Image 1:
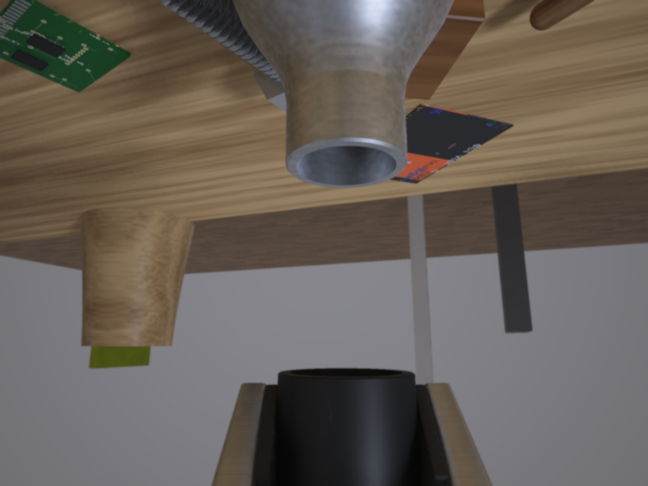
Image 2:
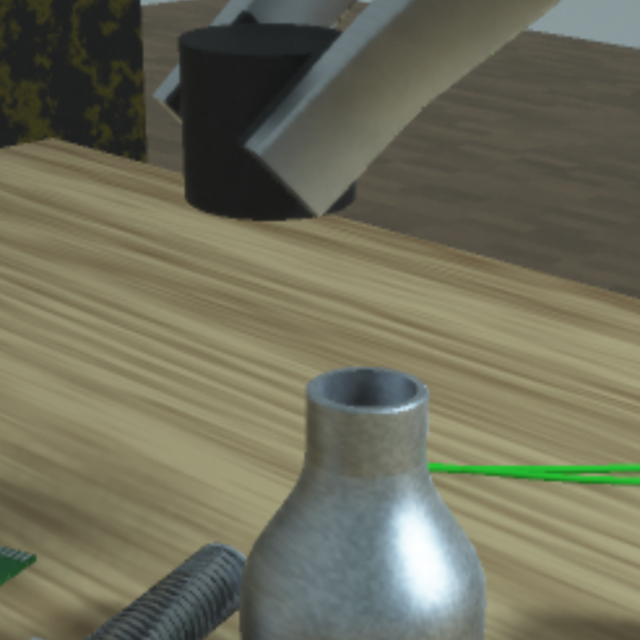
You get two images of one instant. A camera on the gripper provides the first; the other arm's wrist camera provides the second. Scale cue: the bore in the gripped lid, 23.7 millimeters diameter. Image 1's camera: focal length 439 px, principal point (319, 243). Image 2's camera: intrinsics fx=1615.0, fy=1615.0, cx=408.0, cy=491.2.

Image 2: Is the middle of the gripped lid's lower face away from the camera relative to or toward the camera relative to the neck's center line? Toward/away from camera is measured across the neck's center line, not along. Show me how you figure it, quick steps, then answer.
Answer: Image 2: leading end at (270, 197), neck at (367, 388)
Image 1: leading end at (345, 372), neck at (346, 167)
Let g be the gap along the axis, d the offset away from image 2's camera, and s the offset to the right in image 2
s ≈ -17.1 mm
In image 2 it looks 31.4 mm out along the axis: 0.93 g + 0.37 d + 0.01 s = 31.4
In image 1 it looks -0.7 mm across the axis (right is positive): -0.87 d + 0.5 s = -0.7
Solving: g = 37.5 mm, d = -9.0 mm
Answer: Toward

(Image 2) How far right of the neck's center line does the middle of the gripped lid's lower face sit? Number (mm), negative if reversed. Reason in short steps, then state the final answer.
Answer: Leading end at (270, 197), neck at (367, 388)
Gap along the axis ≈ 37.6 mm
Pushed straight on, it lands at (272, 406)
Its miss has a component of 95.1 px left
Scale that way ≈ 5.57 px/mm
Offset = 95.1 / 5.57 = 17.1 mm
Answer: -17.1

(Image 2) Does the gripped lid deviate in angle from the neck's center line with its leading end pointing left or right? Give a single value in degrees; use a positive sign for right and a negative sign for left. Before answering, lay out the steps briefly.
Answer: Leading end at (270, 197)
20 mm back along its center line: (268, 76)
If it were straight, that would be at (269, 75)
The difference has a component of 1.2 px left
At about 6.21 px/mm, that's 1.2 / 6.21 = 0.2 mm
Its rear end leans asin(0.2 / 20) = 1° that way, so its leading end points right
Answer: 1

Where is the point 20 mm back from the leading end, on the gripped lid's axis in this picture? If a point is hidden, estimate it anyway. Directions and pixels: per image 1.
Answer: (347, 476)

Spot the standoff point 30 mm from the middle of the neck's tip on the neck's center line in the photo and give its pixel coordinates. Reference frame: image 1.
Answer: (348, 332)

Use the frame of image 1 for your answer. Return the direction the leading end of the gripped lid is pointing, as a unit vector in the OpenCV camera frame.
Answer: [0.00, -0.98, 0.22]

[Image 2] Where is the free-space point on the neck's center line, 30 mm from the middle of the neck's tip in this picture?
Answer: (370, 228)

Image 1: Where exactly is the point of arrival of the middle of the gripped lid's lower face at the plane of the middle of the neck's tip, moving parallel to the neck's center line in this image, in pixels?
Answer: (343, 200)
